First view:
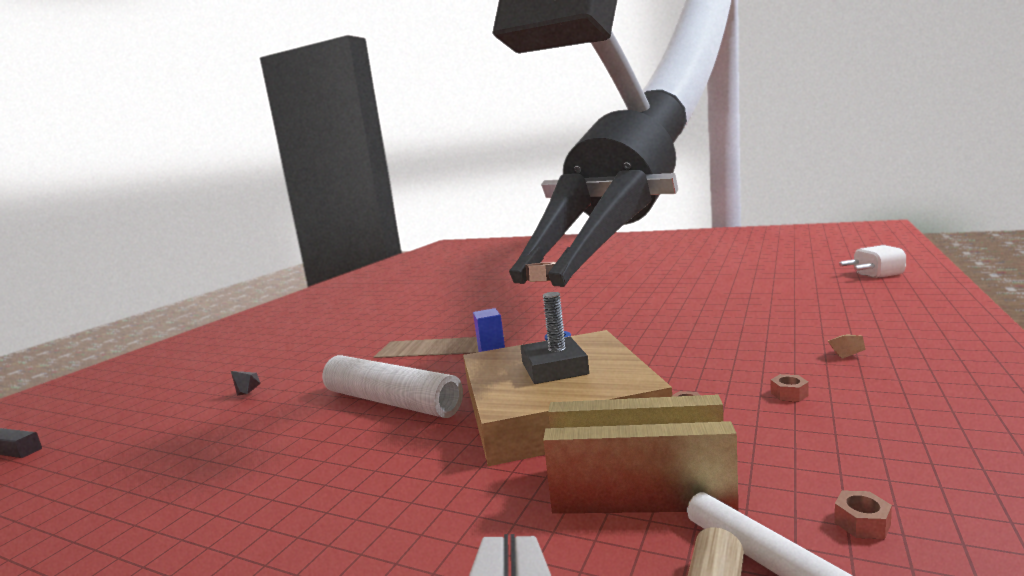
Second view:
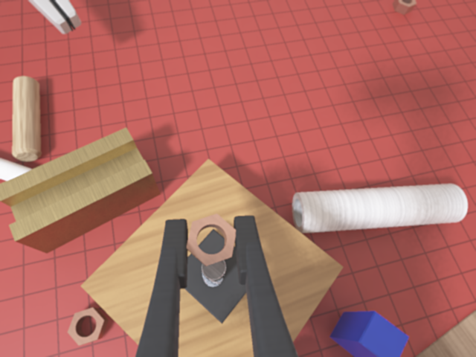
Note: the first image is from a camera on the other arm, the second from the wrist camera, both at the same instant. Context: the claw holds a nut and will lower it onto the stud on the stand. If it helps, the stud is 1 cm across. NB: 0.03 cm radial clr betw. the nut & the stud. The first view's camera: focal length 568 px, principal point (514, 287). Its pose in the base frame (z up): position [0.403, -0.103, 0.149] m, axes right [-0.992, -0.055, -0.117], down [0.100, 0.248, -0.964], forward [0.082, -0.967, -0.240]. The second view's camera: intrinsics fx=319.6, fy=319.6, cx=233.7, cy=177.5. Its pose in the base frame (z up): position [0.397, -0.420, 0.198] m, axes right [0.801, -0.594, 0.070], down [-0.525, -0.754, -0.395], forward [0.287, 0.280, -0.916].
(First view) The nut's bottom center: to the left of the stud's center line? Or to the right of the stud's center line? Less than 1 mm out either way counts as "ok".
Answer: left
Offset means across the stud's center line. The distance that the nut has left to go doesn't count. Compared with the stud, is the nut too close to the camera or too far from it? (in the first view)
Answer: Too close
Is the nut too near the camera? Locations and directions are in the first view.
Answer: Yes
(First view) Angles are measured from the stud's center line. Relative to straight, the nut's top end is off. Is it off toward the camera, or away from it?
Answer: away
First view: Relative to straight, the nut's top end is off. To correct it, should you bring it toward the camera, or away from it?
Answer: toward
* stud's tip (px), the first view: (551, 294)
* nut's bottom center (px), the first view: (542, 279)
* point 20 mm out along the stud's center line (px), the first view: (547, 258)
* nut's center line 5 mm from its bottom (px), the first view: (542, 270)
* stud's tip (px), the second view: (213, 267)
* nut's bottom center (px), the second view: (210, 241)
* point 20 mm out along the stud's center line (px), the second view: (214, 258)
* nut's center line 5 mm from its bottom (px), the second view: (211, 240)
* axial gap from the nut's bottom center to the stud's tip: 10 mm
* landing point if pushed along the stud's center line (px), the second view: (210, 246)
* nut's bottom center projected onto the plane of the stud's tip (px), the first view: (544, 298)
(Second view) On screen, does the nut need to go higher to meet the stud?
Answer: No
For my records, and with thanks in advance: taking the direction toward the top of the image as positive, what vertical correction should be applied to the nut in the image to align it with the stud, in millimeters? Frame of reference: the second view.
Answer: -8 mm
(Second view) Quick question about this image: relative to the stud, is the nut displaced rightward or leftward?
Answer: It's displaced leftward.
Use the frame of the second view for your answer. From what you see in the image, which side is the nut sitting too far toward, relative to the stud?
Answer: The left
